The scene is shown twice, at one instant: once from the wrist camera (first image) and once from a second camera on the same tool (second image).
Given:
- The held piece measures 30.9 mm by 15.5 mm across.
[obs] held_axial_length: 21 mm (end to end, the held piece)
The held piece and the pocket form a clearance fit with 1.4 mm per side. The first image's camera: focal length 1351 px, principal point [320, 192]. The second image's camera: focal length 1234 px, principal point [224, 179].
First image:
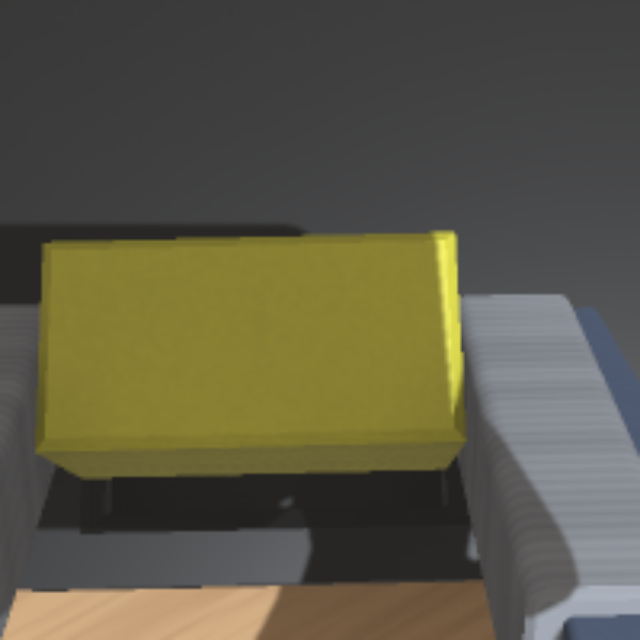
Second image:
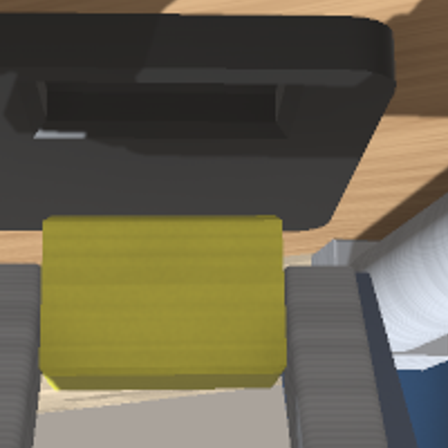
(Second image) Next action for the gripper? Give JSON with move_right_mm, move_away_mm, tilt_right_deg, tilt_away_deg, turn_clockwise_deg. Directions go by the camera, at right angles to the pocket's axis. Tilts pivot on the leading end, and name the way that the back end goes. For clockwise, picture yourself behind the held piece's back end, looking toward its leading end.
{"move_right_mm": -0.3, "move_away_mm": 0.0, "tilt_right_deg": 0, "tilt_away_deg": 0, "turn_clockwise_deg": 0}
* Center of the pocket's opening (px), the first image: [273, 413]
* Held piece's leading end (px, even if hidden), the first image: [263, 384]
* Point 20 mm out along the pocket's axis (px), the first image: [265, 377]
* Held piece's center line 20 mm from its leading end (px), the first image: [249, 339]
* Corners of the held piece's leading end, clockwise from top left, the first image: [98, 310], [427, 302], [434, 460], [94, 469]
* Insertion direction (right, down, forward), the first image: [0.00, 0.31, 0.95]
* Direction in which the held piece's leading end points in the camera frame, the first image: [0.01, 0.30, 0.95]
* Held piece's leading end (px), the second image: [163, 229]
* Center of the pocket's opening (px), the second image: [161, 112]
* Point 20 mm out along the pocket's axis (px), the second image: [160, 252]
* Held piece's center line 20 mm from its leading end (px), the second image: [163, 377]
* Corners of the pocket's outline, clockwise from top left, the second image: [33, 87], [288, 89], [276, 134], [45, 133]
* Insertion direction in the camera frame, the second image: [-0.01, -0.96, 0.29]
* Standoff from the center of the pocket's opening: 17 mm
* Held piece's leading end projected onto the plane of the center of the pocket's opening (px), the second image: [163, 112]
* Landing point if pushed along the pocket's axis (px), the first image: [270, 413]
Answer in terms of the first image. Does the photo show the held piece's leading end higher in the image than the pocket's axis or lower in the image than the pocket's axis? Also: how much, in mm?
0 mm
